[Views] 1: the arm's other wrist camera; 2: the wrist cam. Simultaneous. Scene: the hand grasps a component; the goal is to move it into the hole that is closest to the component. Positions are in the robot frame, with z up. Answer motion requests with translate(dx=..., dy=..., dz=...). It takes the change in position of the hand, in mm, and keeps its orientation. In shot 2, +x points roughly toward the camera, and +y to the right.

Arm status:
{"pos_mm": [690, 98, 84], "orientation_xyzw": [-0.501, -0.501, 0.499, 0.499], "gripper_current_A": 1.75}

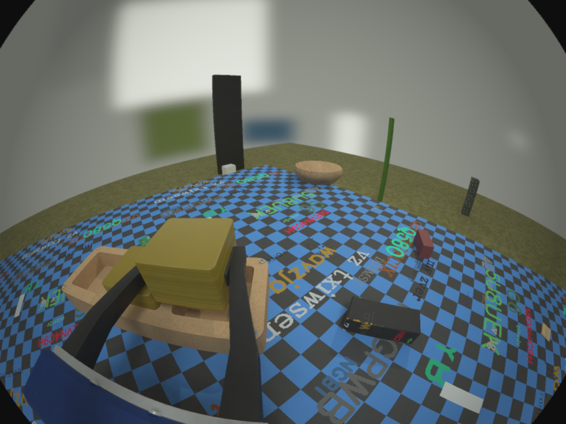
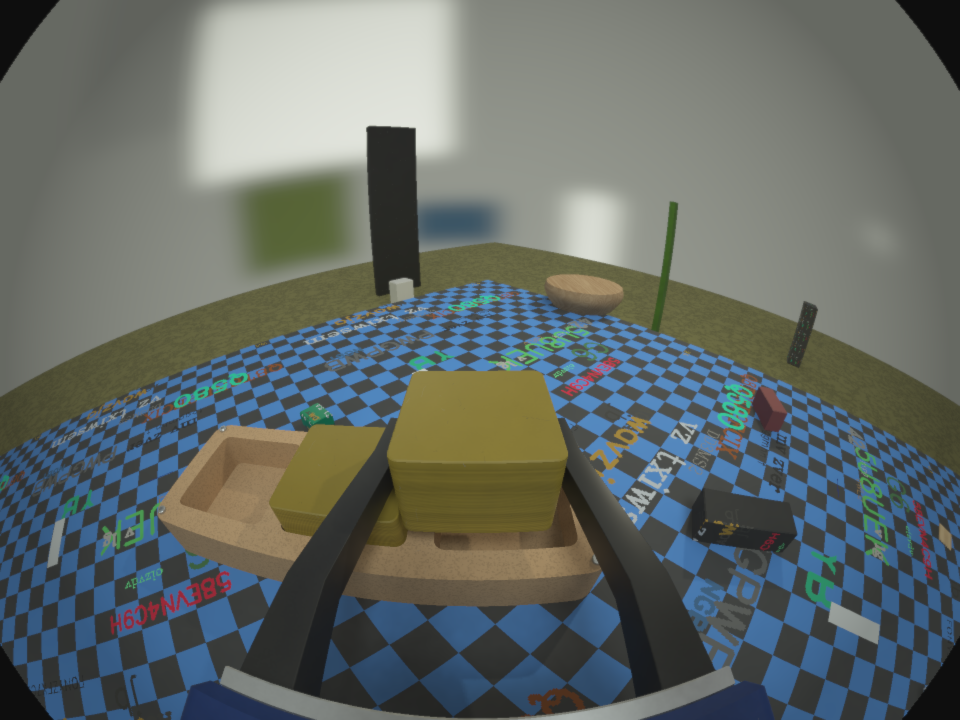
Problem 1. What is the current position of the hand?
[690, 98, 84]
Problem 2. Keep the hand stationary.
translate(dx=0, dy=0, dz=0)
